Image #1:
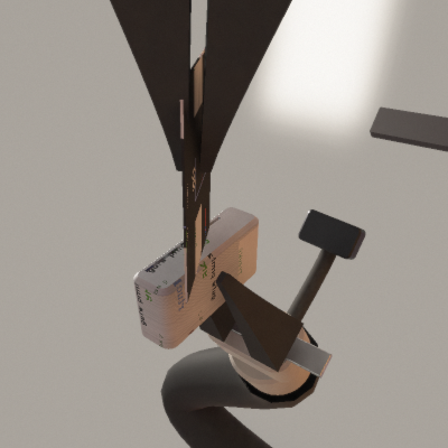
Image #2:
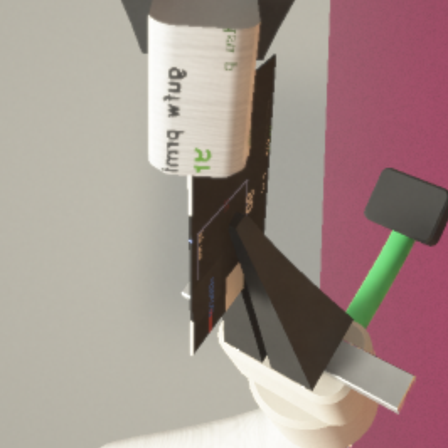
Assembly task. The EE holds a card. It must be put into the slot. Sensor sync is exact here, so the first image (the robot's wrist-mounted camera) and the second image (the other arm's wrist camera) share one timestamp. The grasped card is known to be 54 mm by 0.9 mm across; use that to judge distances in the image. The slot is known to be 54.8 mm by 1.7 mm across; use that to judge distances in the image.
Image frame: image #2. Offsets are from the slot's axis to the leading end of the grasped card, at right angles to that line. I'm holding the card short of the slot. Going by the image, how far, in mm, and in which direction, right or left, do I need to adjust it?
16 mm, left
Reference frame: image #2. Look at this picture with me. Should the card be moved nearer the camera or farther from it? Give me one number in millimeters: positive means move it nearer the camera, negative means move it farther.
+11 mm
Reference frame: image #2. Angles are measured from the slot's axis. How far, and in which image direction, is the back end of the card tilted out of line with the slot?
3° to the right
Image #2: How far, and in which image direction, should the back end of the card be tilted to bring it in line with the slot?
3° to the left
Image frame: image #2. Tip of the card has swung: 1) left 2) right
1
